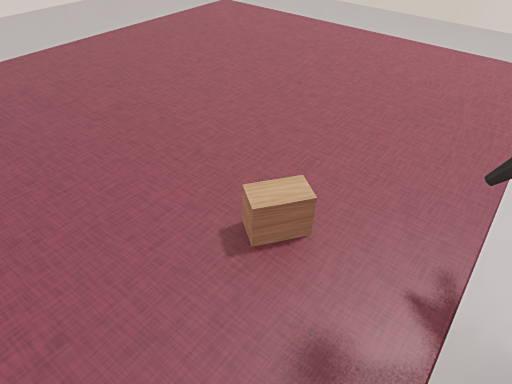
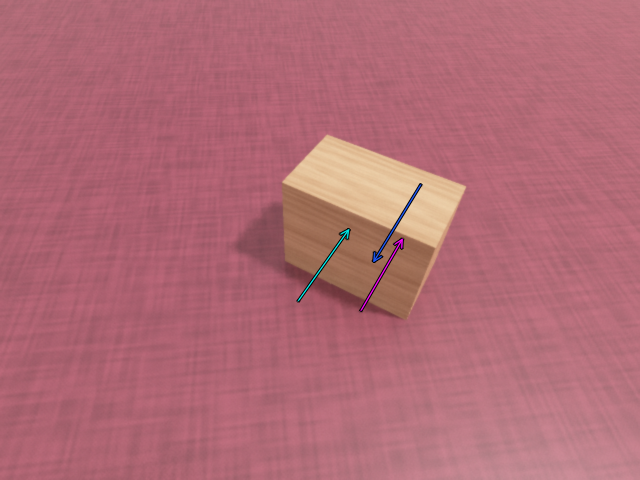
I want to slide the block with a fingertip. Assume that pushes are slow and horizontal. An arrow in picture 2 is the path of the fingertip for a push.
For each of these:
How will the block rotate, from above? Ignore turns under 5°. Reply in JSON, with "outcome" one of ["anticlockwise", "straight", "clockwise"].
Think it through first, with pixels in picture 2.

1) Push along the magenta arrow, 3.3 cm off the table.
Center of mass: (366, 227)
Path: (360, 310) to (402, 239)
Looking along the push, its line passes 1.8 cm right of the center of mass.
Pushing on the right turns it counterclockwise.
Answer: {"outcome": "anticlockwise"}
